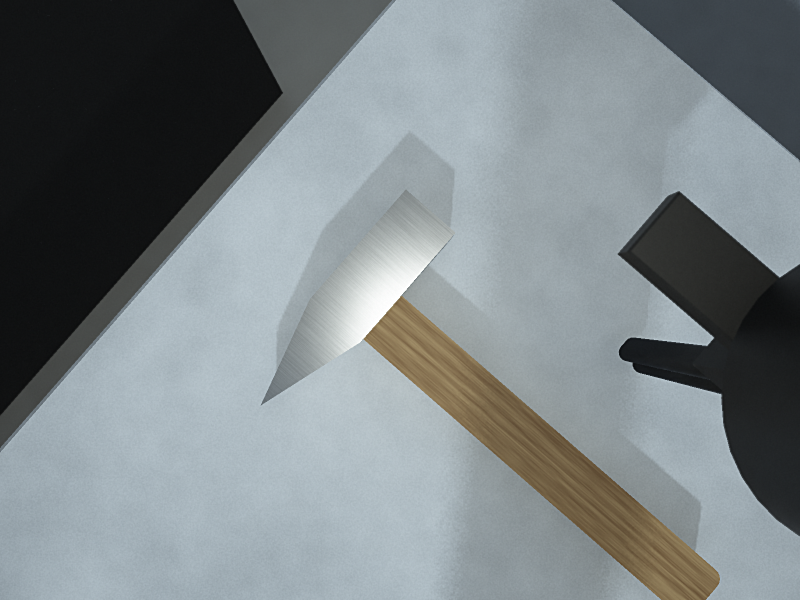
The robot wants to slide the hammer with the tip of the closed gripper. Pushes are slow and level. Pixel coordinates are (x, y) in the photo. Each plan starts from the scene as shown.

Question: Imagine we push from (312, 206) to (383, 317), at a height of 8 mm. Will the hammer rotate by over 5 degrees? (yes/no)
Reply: no

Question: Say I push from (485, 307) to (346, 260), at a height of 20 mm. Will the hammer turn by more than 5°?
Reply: Yes

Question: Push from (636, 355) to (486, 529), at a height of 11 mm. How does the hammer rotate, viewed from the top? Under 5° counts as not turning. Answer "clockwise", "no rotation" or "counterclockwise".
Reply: clockwise

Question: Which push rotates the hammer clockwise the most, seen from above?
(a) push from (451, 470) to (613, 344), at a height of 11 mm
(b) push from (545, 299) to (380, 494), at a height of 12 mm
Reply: (b)

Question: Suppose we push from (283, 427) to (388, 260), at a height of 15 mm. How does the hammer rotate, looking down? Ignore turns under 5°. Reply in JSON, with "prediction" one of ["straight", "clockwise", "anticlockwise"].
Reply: {"prediction": "clockwise"}

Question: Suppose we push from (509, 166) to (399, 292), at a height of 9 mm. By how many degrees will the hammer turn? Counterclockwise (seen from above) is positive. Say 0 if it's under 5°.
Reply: 0

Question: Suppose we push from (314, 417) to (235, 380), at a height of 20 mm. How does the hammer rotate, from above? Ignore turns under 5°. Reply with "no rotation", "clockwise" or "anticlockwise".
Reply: clockwise

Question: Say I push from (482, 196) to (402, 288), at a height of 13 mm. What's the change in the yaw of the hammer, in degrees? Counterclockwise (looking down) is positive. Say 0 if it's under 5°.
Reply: 0
